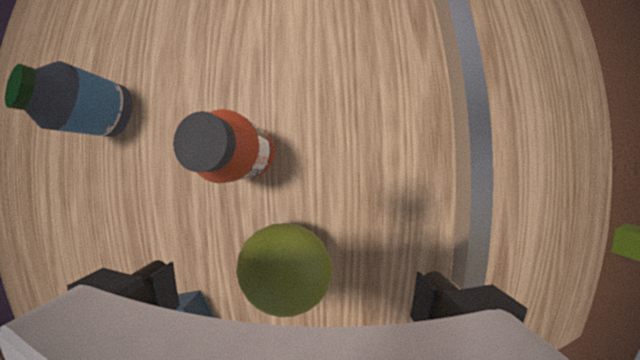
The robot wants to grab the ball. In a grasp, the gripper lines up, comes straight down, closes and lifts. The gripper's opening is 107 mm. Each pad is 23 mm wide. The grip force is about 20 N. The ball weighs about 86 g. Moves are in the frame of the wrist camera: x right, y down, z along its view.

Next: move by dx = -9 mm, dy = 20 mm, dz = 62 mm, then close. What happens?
It's held firmly, and lifts cleanly.
